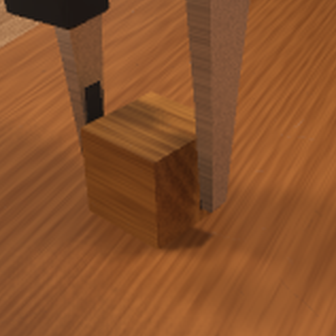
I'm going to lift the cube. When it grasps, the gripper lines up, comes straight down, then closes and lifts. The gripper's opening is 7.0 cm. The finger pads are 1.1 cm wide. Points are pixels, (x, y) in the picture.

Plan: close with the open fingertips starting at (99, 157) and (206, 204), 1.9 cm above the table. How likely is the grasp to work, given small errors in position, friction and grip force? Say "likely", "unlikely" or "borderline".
likely
